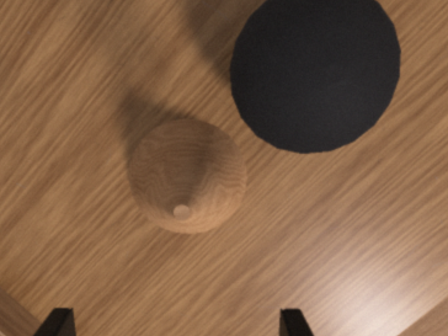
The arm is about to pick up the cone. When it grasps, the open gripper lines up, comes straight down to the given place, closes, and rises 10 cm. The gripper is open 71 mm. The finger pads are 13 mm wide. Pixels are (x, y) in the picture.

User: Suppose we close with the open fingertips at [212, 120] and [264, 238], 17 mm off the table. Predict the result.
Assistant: A finger catches its edge, and pushes it aside.
